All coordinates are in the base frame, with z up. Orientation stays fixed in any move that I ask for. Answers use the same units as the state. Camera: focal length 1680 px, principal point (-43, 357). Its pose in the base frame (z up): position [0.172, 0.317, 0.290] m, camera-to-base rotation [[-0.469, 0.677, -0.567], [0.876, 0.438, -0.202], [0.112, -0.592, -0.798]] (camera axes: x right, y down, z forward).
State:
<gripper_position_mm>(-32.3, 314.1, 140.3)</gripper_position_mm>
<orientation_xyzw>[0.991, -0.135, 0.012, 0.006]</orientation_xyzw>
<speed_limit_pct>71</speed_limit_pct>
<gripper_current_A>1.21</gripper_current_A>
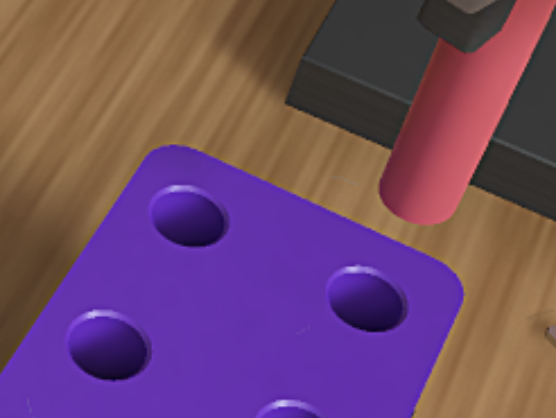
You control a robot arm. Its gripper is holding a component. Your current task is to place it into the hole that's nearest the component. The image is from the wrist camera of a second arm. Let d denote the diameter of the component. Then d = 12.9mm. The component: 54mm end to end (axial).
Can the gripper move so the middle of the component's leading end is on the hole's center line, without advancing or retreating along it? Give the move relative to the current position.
(-1.1, 0.1, 0.0)
